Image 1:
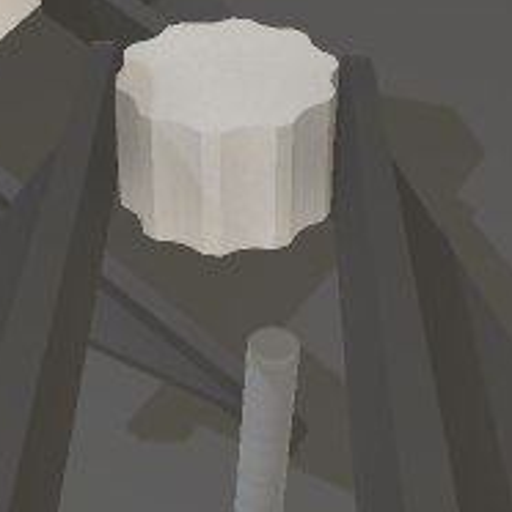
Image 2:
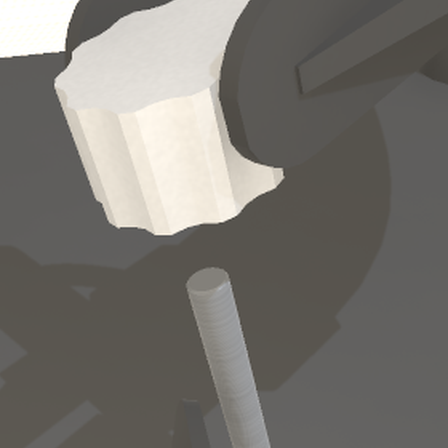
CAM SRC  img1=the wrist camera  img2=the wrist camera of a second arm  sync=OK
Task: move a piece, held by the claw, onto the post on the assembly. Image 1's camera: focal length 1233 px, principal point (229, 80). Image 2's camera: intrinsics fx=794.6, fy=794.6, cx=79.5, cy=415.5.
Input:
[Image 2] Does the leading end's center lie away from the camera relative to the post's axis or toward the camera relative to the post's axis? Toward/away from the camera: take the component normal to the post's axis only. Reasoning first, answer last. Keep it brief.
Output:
Image 2: leading end at (191, 170), post at (206, 279)
Image 1: leading end at (227, 188), post at (273, 343)
Let g be the gap along the axis, d the offset away from image 2's camera, and s the offset to the right in image 2
s ≈ 1.6 mm
In image 2 it looks 13.2 mm out along the axis: 0.81 g + 0.58 d = 13.2
In image 1 it looks 16.7 mm out along the axis: 0.71 g - 0.38 d - 0.6 s = 16.7
Solving: g = 21.2 mm, d = -6.9 mm
=> Toward
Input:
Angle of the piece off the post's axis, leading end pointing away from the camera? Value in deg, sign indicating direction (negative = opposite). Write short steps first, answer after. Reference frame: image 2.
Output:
If it were straight, the piece would be seen about 62° from end-on
It's seen about 58° from end-on
Its rear end leans 62 - 58 = 4° toward the camera, so its leading end points away from the camera
=> 4
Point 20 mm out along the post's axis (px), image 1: (285, 216)
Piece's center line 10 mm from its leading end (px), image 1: (226, 114)
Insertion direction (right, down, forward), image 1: [-0.05, 0.84, 0.55]
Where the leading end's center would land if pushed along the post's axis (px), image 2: (225, 304)
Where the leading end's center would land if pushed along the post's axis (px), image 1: (219, 323)
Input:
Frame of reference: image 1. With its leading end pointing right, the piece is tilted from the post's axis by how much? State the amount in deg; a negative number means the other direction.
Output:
3
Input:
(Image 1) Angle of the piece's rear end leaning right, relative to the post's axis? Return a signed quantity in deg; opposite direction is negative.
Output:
-3
